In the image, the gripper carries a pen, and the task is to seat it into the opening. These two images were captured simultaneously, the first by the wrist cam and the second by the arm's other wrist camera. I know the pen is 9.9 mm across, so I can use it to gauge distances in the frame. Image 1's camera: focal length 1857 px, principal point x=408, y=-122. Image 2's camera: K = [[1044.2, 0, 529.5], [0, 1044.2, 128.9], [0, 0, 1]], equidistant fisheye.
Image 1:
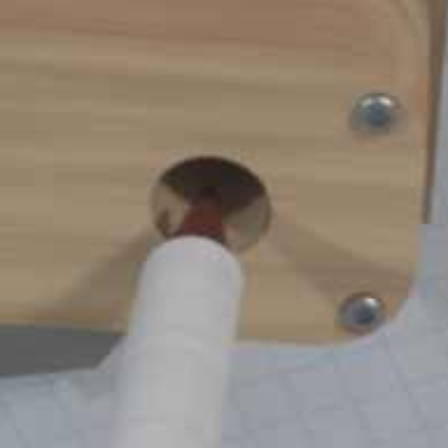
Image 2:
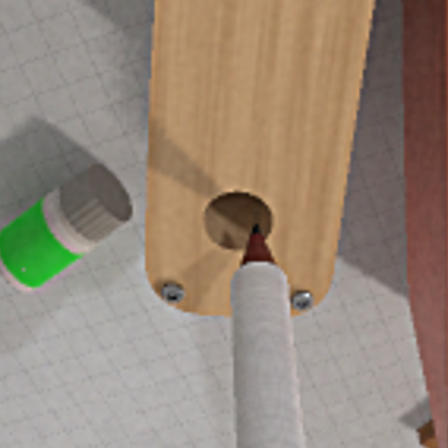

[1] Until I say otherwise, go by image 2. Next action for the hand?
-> Move the pen 3.4 mm to the left. Then guide it straight in.
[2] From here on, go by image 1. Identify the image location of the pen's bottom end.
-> x=209, y=188
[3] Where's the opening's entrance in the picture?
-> x=210, y=208
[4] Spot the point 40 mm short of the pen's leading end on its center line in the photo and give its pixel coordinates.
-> x=163, y=433
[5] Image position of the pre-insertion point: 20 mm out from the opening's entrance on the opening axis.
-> x=185, y=323
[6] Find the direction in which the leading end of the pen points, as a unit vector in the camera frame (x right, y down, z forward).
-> [0.00, -0.38, 0.93]
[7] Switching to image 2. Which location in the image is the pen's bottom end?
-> x=256, y=226
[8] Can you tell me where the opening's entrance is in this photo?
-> x=238, y=221
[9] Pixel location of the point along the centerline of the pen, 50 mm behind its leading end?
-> x=268, y=425
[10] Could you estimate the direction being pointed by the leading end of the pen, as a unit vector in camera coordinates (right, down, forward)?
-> [-0.24, -0.51, 0.83]
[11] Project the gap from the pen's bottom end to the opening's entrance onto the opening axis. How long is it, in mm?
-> 1.2 mm
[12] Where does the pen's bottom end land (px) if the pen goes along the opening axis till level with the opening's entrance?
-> x=256, y=222
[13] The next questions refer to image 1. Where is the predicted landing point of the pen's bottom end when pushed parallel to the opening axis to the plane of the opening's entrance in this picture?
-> x=211, y=181
